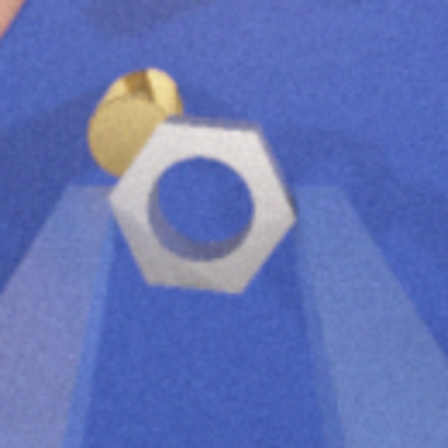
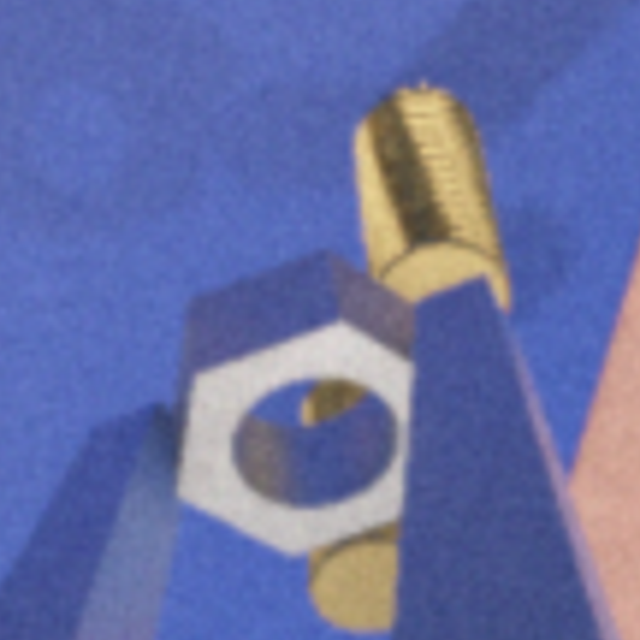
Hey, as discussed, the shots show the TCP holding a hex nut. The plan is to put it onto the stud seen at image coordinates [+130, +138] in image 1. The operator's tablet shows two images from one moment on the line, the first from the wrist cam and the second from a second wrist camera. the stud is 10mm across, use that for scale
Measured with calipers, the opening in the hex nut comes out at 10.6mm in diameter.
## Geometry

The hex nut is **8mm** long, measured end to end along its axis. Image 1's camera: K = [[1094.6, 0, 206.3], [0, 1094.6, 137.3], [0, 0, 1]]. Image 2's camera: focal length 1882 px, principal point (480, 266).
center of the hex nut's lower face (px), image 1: (207, 193)
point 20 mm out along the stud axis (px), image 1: (112, 178)
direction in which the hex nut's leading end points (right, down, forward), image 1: [0.08, -0.14, 0.99]
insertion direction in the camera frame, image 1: [0.02, -0.19, 0.98]
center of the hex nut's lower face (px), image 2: (302, 361)
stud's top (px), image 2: (441, 301)
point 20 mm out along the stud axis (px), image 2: (469, 487)
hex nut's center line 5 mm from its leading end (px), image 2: (310, 409)
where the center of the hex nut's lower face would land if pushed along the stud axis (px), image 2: (299, 300)
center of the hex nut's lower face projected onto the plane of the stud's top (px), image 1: (208, 177)

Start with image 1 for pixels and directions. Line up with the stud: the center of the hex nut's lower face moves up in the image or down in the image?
up

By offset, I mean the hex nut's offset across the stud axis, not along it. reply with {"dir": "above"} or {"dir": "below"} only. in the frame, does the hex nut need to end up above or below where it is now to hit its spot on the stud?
{"dir": "above"}

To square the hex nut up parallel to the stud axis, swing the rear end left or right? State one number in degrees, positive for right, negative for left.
4

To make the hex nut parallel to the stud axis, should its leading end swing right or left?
left

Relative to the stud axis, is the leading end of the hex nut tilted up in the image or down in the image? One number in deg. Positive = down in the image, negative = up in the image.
3

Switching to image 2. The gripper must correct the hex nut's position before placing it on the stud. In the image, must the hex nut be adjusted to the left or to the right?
To the right
